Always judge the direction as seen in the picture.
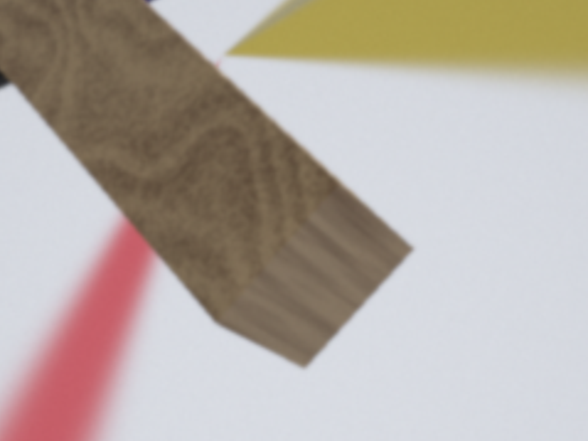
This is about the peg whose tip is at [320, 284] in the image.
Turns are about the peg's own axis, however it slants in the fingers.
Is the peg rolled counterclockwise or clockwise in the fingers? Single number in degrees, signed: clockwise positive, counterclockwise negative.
-26
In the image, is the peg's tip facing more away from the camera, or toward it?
toward
